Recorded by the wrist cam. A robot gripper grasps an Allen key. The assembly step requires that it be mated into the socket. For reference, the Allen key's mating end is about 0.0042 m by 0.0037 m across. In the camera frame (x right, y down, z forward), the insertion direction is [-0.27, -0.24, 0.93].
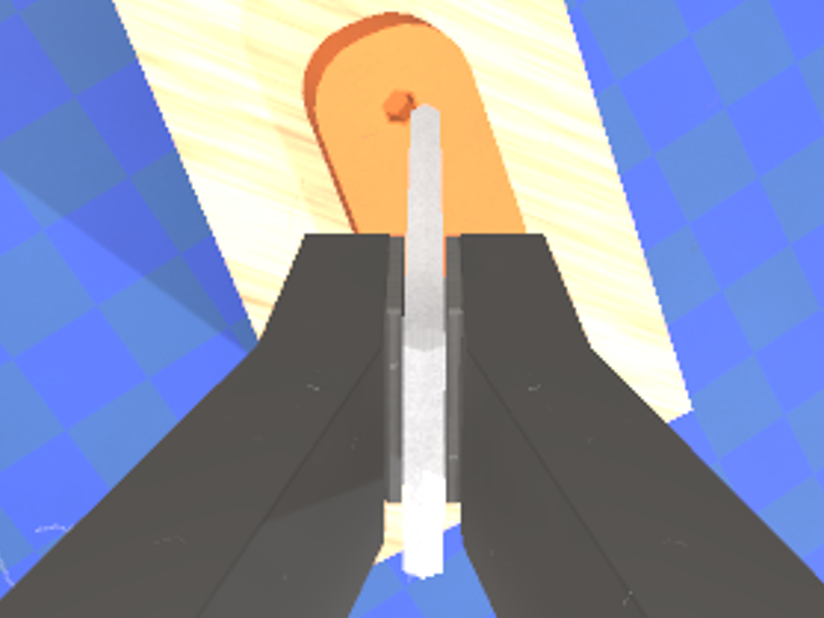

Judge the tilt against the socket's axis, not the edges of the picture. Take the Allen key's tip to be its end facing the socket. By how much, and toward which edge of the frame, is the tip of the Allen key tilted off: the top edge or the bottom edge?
5.3° toward the top edge

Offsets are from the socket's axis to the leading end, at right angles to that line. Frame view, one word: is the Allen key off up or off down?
up

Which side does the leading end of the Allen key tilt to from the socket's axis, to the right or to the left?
right

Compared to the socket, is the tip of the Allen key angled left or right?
Right.

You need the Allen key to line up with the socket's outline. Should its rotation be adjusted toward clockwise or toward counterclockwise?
It should be adjusted toward counterclockwise.

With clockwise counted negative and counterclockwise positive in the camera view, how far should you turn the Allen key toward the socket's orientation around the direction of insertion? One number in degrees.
+19.0°
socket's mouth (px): [400, 107]
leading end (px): [425, 118]
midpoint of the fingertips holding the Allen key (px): [424, 324]
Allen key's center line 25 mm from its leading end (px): [424, 197]
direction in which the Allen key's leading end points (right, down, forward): [0.00, -0.33, 0.94]
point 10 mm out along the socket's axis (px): [420, 125]
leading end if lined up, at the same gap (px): [433, 138]
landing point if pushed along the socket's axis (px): [393, 89]
